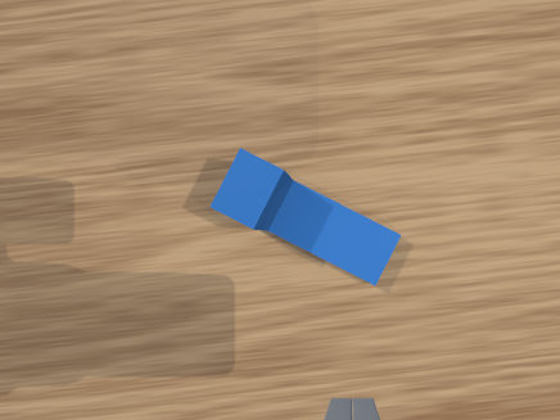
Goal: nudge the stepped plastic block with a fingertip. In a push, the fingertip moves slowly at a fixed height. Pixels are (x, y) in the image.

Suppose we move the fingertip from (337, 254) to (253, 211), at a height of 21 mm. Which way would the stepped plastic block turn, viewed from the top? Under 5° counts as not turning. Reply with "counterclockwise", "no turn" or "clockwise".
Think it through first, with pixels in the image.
In the image, it goes mostly left.
The center of mass is at (293, 211).
The push's line passes below the center of mass.
Pushing left, below the center of mass, turns it clockwise.
Answer: clockwise
